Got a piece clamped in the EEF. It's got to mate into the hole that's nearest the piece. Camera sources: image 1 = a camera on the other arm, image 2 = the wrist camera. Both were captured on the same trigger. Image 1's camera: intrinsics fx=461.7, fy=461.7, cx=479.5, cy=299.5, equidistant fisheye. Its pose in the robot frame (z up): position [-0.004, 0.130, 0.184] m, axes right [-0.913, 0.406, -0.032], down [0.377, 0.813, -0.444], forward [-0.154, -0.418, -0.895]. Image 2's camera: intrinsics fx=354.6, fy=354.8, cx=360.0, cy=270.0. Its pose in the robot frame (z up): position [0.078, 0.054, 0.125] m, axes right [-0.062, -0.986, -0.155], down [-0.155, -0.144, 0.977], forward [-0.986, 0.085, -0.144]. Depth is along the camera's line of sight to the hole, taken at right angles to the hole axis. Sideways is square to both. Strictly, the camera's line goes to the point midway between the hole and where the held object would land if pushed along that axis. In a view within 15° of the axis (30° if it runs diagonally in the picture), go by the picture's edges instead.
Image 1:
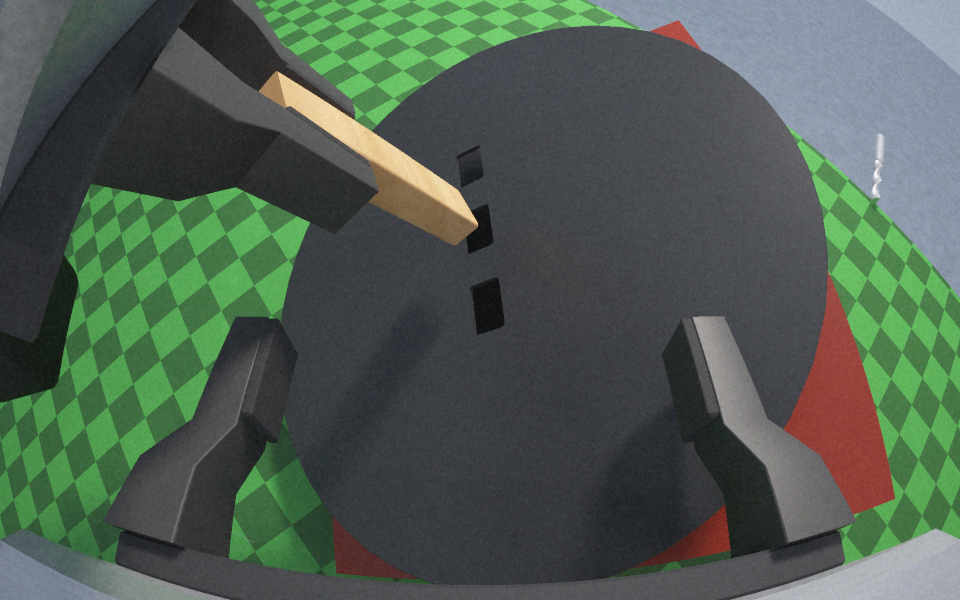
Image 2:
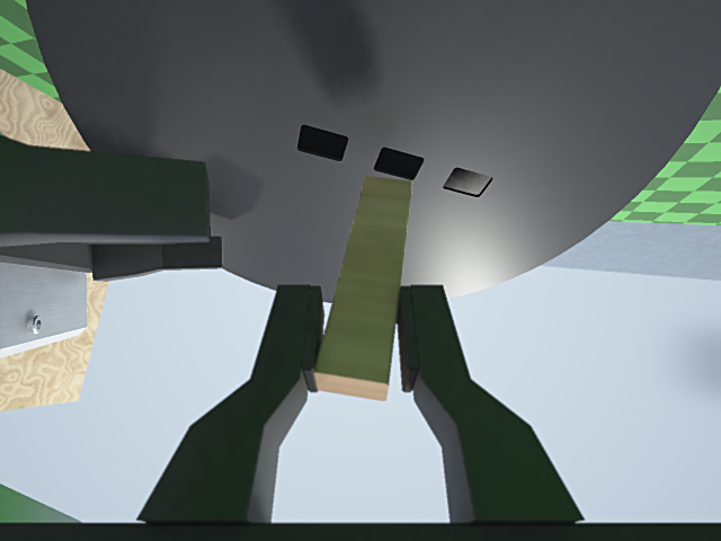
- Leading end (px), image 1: [455, 217]
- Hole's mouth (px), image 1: [477, 228]
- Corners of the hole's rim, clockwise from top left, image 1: [461, 215], [488, 202], [493, 243], [465, 255]
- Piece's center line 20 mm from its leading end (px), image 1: [409, 189]
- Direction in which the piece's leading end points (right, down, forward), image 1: [0.50, 0.19, 0.85]
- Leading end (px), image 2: [387, 190]
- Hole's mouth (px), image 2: [398, 164]
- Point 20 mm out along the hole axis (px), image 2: [402, 206]
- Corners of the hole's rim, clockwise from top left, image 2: [382, 146], [425, 158], [413, 181], [372, 170]
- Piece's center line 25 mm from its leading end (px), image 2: [376, 249]
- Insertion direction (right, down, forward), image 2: [0.01, -0.80, 0.60]
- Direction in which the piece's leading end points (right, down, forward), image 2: [0.16, -0.76, 0.63]
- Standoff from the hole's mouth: 13 mm
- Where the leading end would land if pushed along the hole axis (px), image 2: [386, 163]
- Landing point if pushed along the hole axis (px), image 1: [481, 238]
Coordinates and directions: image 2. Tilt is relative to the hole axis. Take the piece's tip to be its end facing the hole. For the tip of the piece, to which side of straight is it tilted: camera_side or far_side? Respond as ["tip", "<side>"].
["tip", "far_side"]
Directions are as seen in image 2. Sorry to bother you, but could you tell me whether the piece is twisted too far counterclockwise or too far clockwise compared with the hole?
Counterclockwise
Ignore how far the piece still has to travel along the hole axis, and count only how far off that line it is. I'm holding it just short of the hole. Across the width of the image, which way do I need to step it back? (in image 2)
To the right.
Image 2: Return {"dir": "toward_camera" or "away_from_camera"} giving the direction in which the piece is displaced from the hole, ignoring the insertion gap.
{"dir": "toward_camera"}
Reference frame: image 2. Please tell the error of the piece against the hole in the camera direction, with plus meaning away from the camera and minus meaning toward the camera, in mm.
-1 mm
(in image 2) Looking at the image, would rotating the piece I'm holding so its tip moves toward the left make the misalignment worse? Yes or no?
No
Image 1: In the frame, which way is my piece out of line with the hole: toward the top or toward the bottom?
bottom
